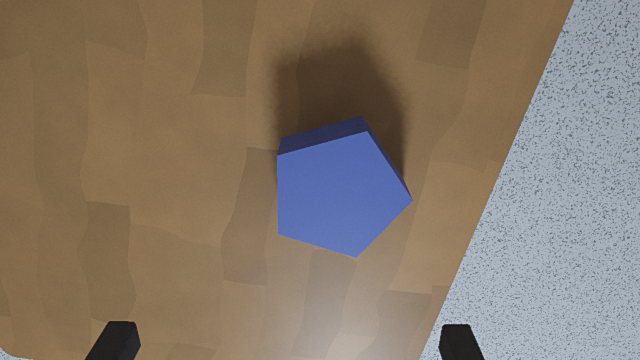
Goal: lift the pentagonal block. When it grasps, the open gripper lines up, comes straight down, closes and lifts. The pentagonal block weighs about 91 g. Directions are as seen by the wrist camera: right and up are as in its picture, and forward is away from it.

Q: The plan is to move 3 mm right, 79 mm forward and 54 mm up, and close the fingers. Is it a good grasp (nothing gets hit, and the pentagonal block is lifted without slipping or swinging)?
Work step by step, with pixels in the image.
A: Open fingertips: [205, 184] and [403, 186]
Their height above the table: 15 mm
Way in: a finger hits the pentagonal block at [407, 204].
Answer: No

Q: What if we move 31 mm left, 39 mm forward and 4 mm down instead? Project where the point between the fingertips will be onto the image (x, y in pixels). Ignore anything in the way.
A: [228, 312]

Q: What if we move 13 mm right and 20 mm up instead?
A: [323, 281]
